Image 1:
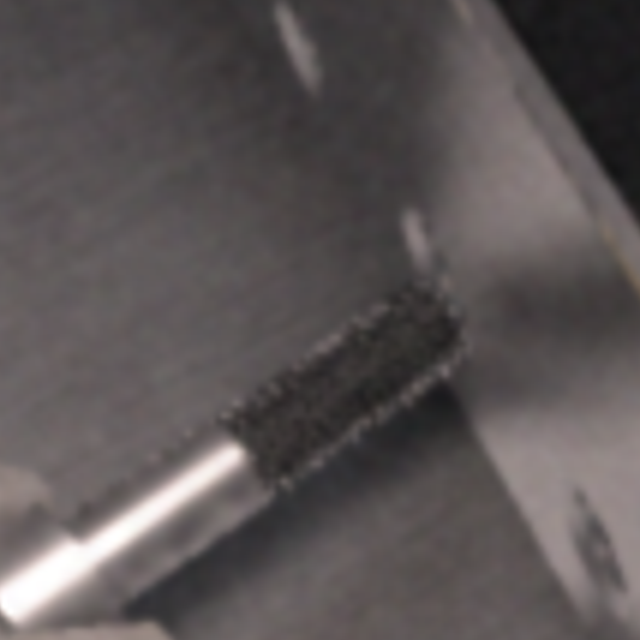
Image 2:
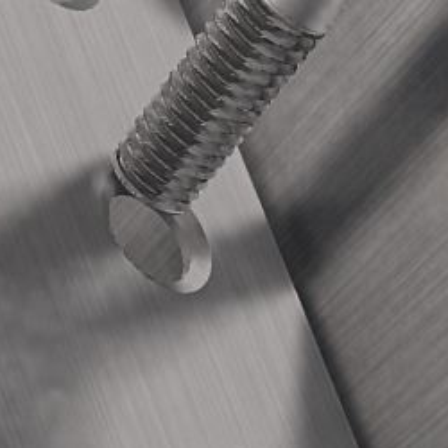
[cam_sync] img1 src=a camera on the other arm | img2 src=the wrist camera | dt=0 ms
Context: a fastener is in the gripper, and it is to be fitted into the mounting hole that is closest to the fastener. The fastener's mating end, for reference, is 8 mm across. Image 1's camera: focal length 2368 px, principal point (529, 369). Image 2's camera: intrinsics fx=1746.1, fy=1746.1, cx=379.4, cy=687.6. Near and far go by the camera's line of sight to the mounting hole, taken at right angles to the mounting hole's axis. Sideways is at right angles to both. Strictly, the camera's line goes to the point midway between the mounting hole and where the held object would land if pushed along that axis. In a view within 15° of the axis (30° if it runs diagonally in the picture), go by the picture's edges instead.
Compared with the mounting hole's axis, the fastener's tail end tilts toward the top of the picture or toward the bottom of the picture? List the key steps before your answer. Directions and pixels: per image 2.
Tip at (149, 183)
10 mm back along its center line: (215, 95)
If it were straight, that would be at (226, 117)
The difference has a component of 24.6 px toward the top of the picture
At about 12.82 px/mm, that's 24.6 / 12.82 = 1.9 mm
Its tail end leans asin(1.9 / 10) = 11° that way, so its tip points toward the bottom of the picture
Answer: up
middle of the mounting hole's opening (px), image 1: (435, 275)
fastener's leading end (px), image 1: (445, 316)
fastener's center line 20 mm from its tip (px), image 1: (238, 460)
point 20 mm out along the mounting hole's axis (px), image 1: (202, 373)
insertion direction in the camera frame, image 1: [0.90, -0.39, 0.21]
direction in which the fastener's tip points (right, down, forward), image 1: [0.77, -0.55, 0.31]
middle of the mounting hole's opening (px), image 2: (157, 229)
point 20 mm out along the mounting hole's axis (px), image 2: (319, 97)
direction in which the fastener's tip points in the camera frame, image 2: [-0.62, 0.56, 0.56]
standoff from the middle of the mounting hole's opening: 1.0 mm
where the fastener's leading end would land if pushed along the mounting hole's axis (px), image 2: (142, 189)
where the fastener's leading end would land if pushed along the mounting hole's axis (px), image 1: (456, 312)
